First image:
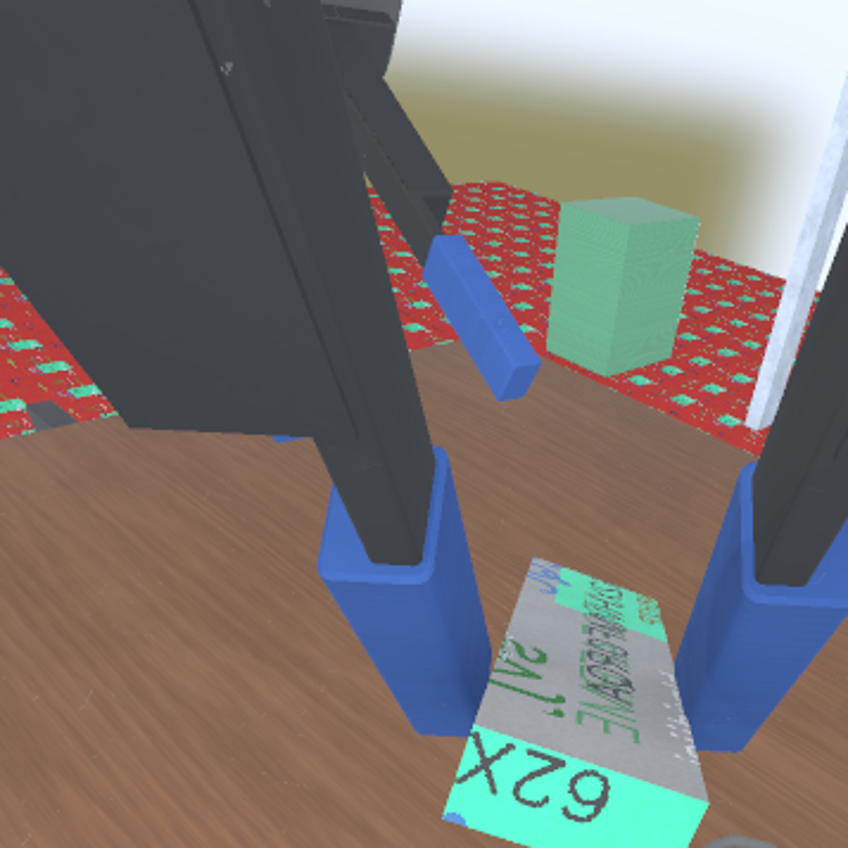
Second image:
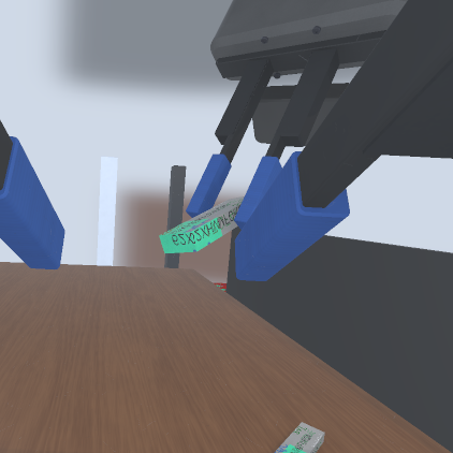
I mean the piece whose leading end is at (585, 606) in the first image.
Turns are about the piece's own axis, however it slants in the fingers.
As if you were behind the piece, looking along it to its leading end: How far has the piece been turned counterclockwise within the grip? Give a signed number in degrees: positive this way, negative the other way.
-17.0
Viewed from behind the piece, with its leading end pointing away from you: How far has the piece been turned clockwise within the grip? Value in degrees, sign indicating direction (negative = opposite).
17.0
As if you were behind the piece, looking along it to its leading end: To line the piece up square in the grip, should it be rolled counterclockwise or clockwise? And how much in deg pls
Counterclockwise, 17.0°
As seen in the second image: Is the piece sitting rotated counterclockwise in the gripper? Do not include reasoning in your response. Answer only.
Yes
